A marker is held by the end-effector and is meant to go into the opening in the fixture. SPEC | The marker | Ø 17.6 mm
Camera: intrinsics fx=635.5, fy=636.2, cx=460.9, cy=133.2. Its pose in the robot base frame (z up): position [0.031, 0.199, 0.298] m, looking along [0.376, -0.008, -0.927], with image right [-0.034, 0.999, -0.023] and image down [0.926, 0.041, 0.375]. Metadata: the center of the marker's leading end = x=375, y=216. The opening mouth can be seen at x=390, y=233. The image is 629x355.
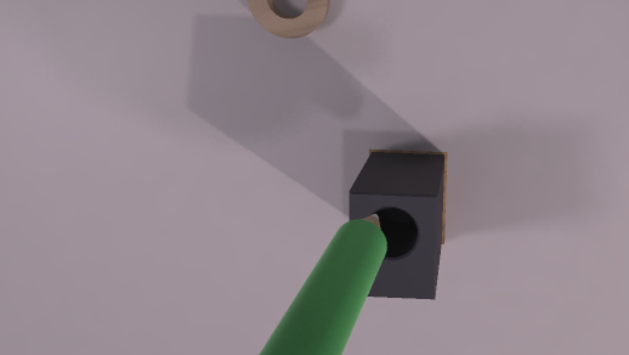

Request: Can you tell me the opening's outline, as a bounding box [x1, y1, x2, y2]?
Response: [364, 208, 417, 258]
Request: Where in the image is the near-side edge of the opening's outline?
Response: x=399, y=210
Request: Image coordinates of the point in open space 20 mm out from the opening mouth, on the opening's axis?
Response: x=384, y=253
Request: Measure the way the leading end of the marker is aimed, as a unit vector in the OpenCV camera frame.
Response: [0.09, -0.28, 0.96]
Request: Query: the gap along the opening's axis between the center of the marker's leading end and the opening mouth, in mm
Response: 34.8 mm
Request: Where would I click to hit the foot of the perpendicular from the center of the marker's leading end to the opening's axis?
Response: x=379, y=270
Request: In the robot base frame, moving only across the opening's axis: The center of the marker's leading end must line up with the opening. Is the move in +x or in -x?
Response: +x
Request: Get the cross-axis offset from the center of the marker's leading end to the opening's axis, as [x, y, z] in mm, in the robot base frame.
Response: [21.3, 1.5, 3.0]
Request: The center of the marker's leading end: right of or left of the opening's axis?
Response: left
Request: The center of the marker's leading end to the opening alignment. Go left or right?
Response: right
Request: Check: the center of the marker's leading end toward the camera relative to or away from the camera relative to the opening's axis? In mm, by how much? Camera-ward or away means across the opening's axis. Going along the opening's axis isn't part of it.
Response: toward, 20.1 mm
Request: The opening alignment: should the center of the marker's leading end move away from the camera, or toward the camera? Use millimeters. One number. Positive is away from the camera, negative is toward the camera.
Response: 20.1
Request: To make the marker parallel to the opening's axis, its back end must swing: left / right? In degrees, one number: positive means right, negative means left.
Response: 3
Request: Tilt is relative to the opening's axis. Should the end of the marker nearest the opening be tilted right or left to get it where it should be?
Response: left
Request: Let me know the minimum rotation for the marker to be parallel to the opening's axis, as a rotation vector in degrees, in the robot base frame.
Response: [-4, -3, -1]
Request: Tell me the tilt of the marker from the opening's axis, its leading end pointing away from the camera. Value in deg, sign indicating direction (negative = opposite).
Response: -4
